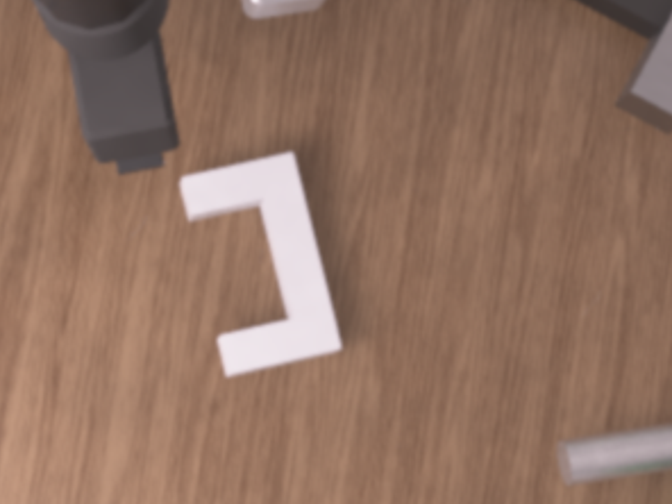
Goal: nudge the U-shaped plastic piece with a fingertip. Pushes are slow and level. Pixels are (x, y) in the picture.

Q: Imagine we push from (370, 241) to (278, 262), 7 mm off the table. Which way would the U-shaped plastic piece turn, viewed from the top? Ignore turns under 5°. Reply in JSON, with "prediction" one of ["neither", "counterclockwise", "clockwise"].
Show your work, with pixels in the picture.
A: In the picture, it goes mostly left.
The center of mass is at (272, 262).
The push's line passes through the center of mass.
Pushing left, through the center of mass, slides it with almost no turn.
Answer: {"prediction": "neither"}
